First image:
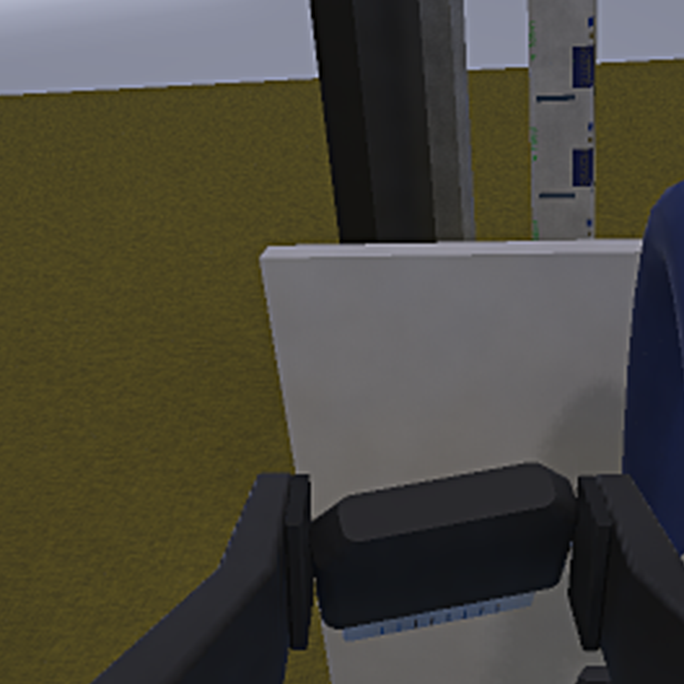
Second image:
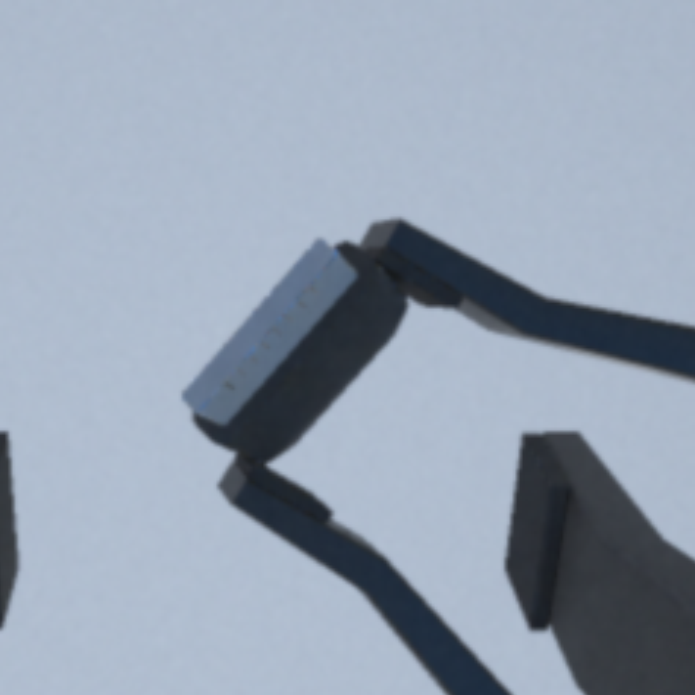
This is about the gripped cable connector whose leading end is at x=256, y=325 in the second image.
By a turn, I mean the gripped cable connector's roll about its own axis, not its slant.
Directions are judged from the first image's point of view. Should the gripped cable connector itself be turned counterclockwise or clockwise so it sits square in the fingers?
clockwise
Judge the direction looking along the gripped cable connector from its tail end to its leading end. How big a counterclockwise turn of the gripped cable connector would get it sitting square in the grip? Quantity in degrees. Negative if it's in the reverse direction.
-12
